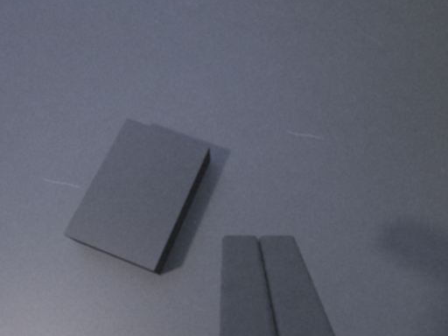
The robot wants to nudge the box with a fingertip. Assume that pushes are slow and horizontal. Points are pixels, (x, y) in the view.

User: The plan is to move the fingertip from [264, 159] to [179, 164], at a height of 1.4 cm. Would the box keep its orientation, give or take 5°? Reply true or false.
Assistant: false
